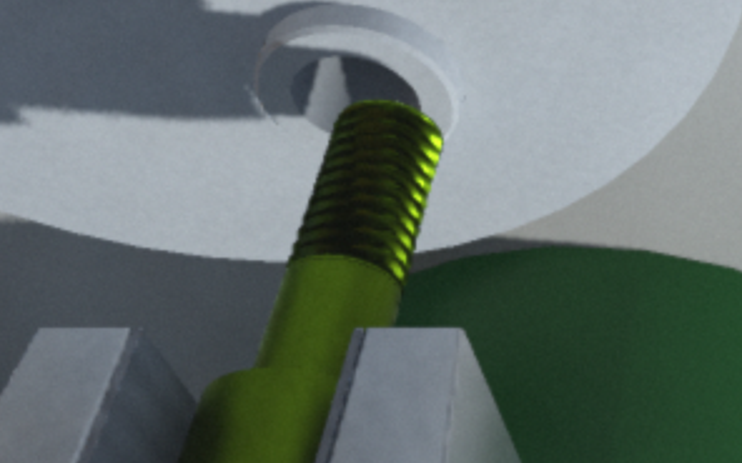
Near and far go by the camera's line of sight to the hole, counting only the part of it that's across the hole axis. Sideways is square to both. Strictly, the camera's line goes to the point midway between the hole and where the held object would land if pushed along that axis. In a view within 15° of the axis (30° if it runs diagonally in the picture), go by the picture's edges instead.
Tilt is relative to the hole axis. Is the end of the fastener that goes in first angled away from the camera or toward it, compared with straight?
toward
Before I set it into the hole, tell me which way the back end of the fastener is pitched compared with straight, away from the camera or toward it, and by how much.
Away from the camera by 3.9°
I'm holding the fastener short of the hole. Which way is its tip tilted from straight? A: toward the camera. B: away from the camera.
A
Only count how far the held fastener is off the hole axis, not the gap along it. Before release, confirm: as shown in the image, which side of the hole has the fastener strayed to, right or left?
Right
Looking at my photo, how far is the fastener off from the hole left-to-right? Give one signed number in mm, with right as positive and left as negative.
+3.0 mm
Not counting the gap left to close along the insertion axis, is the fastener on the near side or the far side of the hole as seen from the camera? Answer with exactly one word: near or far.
near
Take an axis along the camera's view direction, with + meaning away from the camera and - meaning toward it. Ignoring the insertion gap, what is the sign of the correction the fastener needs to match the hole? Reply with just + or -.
+
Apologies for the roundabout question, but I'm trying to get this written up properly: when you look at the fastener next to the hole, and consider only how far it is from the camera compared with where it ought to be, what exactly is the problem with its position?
It's too close to the camera
